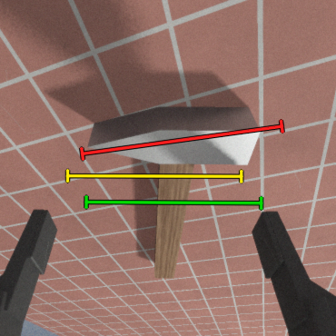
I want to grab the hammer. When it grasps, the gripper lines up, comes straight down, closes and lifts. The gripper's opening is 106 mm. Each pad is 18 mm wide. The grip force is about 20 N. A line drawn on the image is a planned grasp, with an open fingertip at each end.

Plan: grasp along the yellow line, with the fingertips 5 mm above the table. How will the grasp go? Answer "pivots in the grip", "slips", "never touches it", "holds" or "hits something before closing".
holds
